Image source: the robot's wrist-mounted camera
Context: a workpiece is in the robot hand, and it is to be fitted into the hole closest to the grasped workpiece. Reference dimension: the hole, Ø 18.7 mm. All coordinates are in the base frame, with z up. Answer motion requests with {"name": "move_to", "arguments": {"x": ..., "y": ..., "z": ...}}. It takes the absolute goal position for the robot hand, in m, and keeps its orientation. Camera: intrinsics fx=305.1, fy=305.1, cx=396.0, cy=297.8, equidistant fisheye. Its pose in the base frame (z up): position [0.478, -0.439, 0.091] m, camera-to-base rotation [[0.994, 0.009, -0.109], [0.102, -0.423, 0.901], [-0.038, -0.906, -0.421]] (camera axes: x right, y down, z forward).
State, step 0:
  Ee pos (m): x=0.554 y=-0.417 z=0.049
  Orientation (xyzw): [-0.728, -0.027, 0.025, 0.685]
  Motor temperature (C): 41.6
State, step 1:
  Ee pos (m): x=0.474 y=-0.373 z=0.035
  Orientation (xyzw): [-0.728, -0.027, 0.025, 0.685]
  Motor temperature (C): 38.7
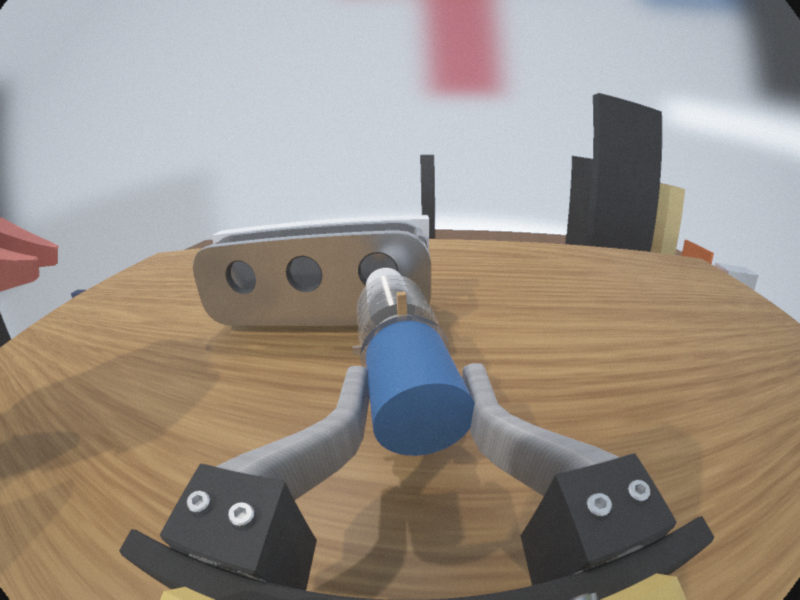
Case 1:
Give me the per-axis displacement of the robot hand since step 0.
x=-0.080 y=0.044 z=-0.014

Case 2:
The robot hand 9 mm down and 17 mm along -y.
{"name": "move_to", "arguments": {"x": 0.474, "y": -0.390, "z": 0.026}}
